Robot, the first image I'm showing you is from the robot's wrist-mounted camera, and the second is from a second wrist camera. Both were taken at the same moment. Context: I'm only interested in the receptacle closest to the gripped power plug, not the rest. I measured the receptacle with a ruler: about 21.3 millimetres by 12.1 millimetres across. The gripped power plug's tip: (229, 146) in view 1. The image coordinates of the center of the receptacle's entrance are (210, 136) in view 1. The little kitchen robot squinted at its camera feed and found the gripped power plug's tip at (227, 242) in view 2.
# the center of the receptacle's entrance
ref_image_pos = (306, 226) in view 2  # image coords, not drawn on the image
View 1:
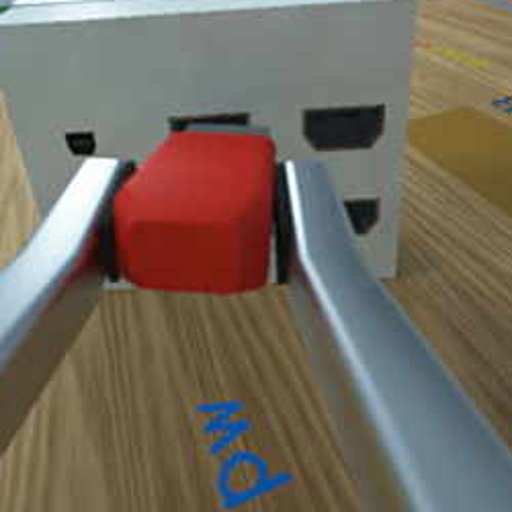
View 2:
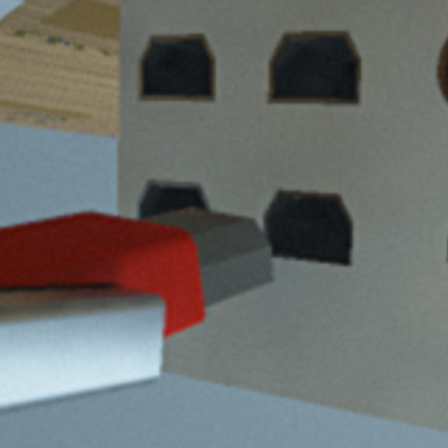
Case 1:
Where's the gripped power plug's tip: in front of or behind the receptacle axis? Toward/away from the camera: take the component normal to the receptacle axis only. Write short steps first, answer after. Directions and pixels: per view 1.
View 1: tip at (229, 146), receptacle at (210, 136)
View 2: tip at (227, 242), receptacle at (306, 226)
Let g be the gap along the axis, d the offset away from view 1's camera, and s the offset to the right in view 1
s ≈ 5.5 mm
In view 1 it looks 1.9 mm out along the axis: 0.49 g + 0.87 d - 0.03 s = 1.9
In view 2 it looks 14.1 mm out along the axis: 0.68 g - 0.16 d + 0.71 s = 14.1
Solving: g = 13.7 mm, d = -5.4 mm
=> in front

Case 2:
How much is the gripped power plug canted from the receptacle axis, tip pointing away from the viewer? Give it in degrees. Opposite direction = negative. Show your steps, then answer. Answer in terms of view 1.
Tip at (229, 146)
50 mm back along its center line: (194, 231)
If it were straight, that would be at (218, 294)
The difference has a component of 52.6 px toward the viewer
At about 4.55 px/mm, that's 52.6 / 4.55 = 11.6 mm
Its rear end leans asin(11.6 / 50) = 13° that way, so its tip points away from the viewer
=> 13

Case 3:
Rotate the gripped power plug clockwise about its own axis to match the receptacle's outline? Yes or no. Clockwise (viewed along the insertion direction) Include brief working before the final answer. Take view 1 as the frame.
Across its tip, its midline runs from (190, 145) to (269, 148)
Matched to the receptacle, that would run from (190, 147) to (269, 145)
So it's rolled about 4° clockwise
=> no

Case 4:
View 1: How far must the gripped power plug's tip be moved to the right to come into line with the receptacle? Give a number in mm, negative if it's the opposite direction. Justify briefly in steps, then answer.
Tip at (229, 146), receptacle at (210, 136)
Gap along the axis ≈ 13.7 mm
Pushed straight in, it lands at (231, 122)
Its miss has a component of 19.0 px to the right
Scale that way ≈ 3.43 px/mm
Offset = 19.0 / 3.43 = 5.5 mm
=> -5.5

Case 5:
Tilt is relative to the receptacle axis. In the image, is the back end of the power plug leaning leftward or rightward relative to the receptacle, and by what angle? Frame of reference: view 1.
Leftward, 6°

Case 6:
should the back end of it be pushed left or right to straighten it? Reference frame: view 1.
right

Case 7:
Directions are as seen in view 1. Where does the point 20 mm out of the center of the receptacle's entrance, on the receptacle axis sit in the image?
(205, 174)

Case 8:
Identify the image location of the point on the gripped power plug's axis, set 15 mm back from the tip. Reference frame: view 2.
(159, 262)

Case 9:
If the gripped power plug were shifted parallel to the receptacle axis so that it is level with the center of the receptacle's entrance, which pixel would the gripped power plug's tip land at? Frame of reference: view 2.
(282, 243)

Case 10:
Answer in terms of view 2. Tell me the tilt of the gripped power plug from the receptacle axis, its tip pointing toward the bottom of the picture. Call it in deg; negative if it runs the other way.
-14
